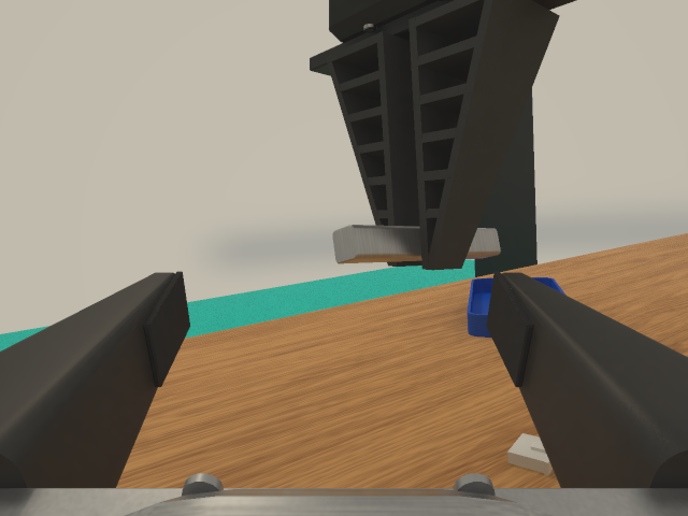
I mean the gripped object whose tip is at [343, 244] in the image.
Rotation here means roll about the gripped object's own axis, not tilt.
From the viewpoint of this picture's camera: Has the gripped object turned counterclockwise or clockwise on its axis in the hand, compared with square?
counterclockwise
